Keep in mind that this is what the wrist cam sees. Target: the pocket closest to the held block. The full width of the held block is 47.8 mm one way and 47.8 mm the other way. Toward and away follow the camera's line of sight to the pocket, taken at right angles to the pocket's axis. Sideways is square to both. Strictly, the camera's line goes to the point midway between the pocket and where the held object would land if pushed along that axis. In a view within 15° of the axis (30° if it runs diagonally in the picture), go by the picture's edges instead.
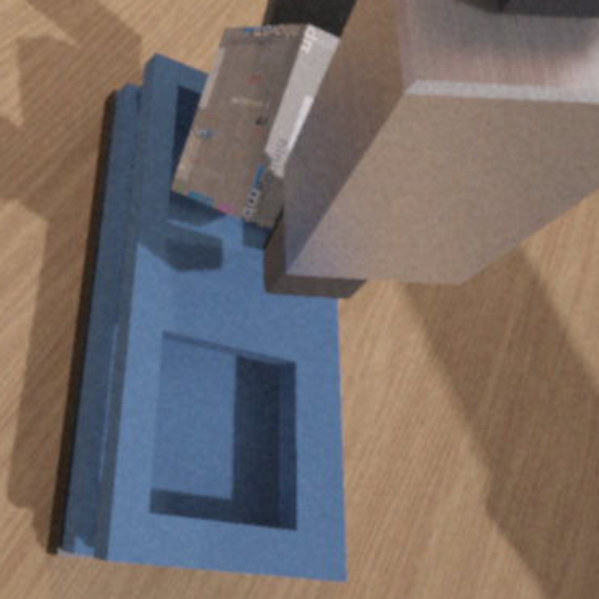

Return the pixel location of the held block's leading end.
(263, 133)
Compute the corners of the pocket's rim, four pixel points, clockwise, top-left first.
(177, 84), (297, 131), (298, 261), (167, 222)
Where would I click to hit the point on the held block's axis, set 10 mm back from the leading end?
(283, 137)
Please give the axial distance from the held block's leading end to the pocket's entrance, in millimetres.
18.9 mm
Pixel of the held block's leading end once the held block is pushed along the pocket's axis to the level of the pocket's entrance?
(226, 158)
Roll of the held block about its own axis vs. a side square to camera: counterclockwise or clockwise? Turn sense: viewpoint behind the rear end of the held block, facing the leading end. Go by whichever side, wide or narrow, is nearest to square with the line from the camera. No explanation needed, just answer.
Clockwise
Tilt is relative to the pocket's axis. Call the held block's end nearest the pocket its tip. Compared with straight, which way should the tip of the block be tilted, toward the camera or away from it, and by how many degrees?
Toward the camera, 21°
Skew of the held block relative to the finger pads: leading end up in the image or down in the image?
Up
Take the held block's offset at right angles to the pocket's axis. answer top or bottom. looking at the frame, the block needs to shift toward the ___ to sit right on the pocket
bottom
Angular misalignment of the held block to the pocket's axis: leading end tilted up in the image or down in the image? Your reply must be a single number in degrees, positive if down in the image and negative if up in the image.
-25
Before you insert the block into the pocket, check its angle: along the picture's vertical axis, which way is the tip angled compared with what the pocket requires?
Up
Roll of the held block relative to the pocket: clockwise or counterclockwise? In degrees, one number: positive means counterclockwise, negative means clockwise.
2
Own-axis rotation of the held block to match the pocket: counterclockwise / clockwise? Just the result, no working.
Clockwise
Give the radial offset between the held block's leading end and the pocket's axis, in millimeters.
5.9 mm
